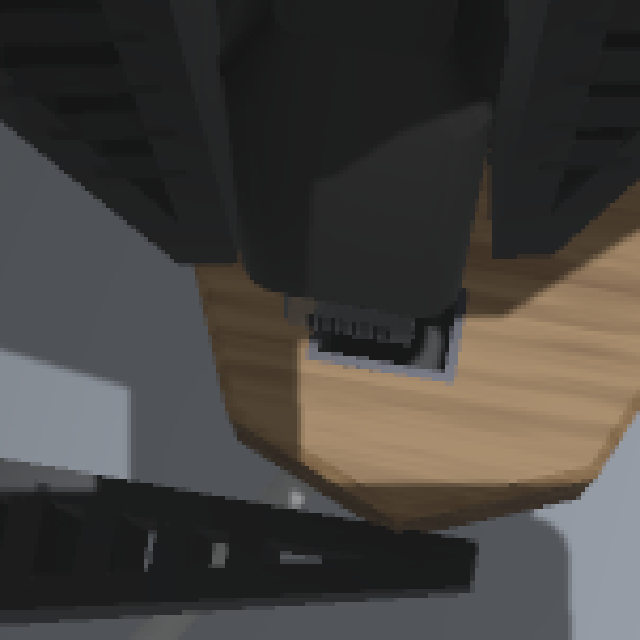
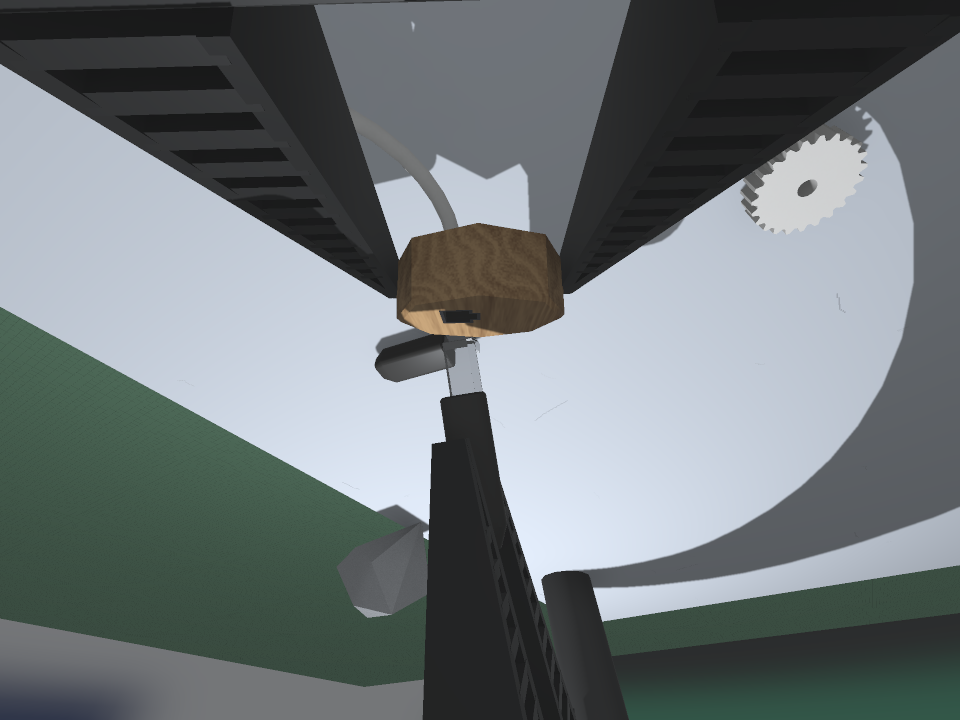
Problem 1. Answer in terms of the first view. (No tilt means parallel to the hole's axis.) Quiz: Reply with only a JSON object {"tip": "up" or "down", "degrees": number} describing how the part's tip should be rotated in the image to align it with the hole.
{"tip": "up", "degrees": 8}
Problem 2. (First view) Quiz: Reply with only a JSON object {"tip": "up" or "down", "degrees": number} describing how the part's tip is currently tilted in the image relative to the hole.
{"tip": "down", "degrees": 8}
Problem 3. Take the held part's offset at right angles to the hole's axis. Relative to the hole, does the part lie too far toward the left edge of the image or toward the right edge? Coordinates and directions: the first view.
It lies too far toward the left edge.
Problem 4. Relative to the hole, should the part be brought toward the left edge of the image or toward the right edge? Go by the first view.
It should be brought toward the right edge.
